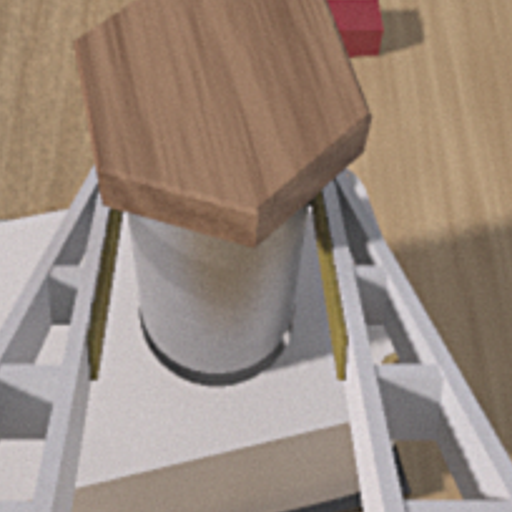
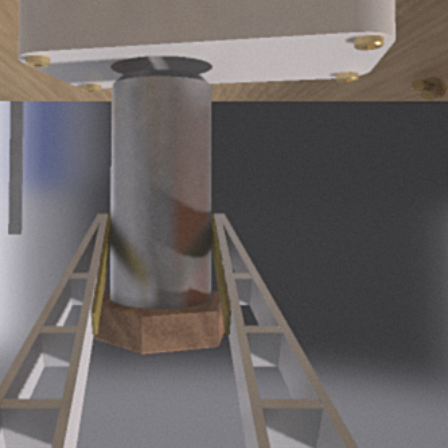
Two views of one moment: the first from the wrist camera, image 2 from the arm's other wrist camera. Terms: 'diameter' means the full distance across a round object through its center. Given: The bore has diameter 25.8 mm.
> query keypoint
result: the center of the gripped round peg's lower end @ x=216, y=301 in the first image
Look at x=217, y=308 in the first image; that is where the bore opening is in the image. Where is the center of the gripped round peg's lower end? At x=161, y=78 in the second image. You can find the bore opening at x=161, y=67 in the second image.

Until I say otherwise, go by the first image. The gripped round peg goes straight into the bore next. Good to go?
Yes. It's lined up and straight, so push it straight in.
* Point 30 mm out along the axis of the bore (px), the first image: x=217, y=223
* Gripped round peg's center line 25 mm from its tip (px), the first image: x=217, y=230
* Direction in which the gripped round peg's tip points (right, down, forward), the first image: [0.00, 0.62, 0.79]
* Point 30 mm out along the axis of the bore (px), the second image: x=161, y=187
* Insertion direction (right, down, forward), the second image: [0.00, -1.00, 0.05]
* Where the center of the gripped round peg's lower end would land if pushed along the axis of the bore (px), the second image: x=161, y=68
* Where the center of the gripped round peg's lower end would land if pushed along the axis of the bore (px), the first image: x=216, y=308

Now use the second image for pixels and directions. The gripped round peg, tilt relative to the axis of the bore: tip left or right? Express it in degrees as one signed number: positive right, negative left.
0

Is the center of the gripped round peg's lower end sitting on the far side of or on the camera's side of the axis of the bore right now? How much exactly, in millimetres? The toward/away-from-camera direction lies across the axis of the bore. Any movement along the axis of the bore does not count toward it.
Far side, 0.1 mm
